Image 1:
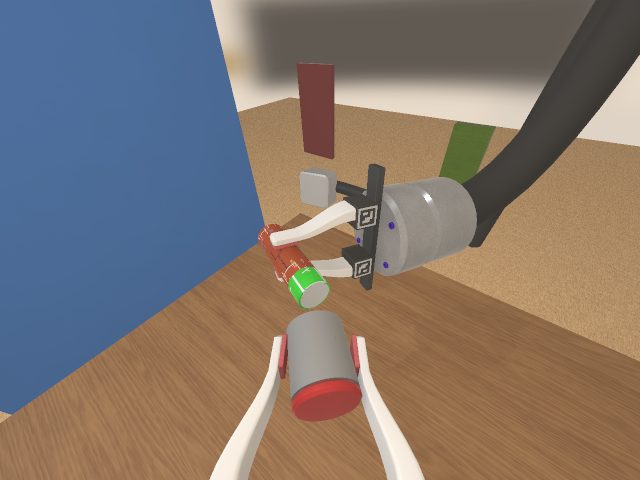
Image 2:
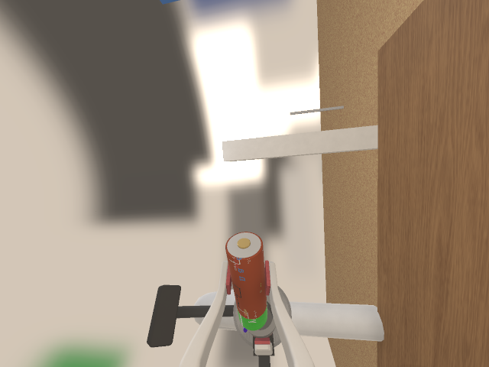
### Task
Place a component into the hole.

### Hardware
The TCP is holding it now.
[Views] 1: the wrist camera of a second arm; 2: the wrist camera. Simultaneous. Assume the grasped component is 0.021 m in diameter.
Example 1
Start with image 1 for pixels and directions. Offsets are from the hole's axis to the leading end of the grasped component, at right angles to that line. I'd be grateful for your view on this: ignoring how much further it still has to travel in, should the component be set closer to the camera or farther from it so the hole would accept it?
farther

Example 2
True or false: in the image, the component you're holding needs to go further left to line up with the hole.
True

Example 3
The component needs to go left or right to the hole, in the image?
Left

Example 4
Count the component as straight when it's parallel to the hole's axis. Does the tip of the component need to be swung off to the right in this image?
No.

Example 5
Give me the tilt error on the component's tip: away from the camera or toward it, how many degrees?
Away from the camera, 3°
